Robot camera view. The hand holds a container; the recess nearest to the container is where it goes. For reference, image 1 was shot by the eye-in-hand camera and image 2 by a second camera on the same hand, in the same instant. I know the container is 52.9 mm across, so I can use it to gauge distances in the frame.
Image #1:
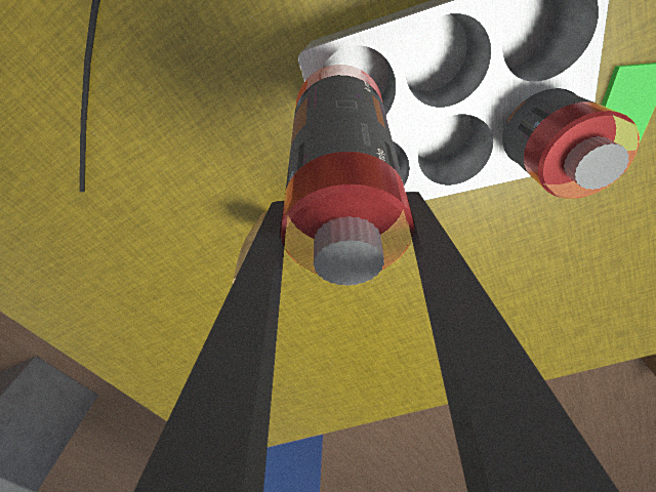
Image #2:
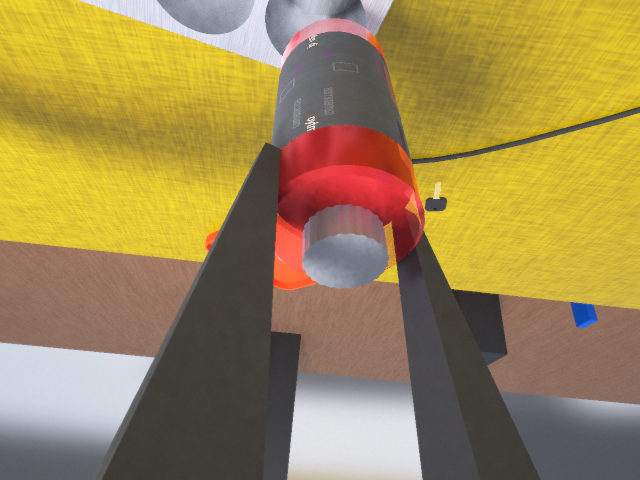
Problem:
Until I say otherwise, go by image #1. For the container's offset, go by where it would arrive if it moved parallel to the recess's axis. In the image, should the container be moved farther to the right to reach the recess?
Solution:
Yes
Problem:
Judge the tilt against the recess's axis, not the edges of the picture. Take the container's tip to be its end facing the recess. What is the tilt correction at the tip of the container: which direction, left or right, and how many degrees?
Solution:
Right, 3°
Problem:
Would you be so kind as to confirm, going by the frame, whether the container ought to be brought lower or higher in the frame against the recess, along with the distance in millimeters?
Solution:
Higher, 3.9 mm
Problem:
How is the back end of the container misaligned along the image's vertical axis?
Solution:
Tilted down
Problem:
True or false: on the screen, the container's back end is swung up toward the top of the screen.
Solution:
False
